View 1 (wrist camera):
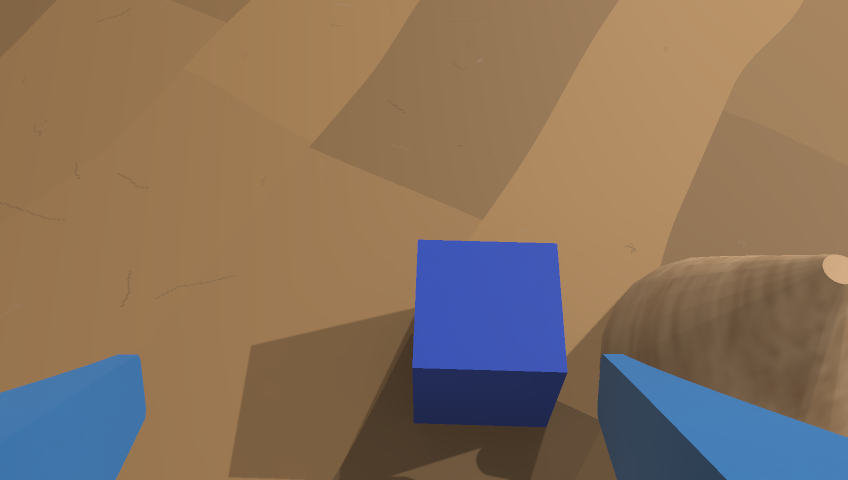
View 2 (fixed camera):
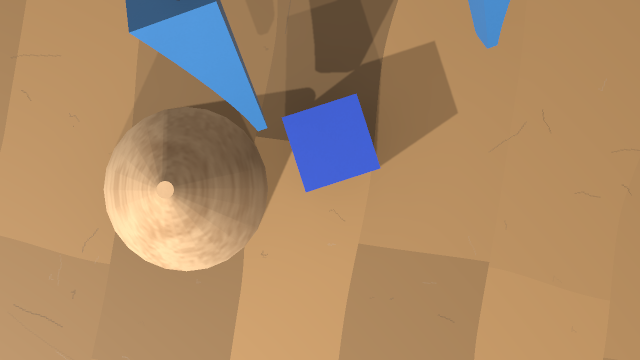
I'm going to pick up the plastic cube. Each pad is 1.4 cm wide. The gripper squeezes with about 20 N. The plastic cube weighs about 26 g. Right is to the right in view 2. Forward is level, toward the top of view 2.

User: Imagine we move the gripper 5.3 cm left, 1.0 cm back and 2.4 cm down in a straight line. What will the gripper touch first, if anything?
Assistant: The cone
